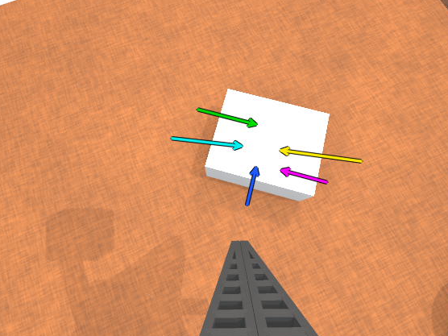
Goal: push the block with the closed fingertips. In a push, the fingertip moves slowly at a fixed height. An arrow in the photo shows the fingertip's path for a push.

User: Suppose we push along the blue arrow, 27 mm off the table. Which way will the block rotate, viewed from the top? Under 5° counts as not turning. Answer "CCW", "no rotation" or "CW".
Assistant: no rotation
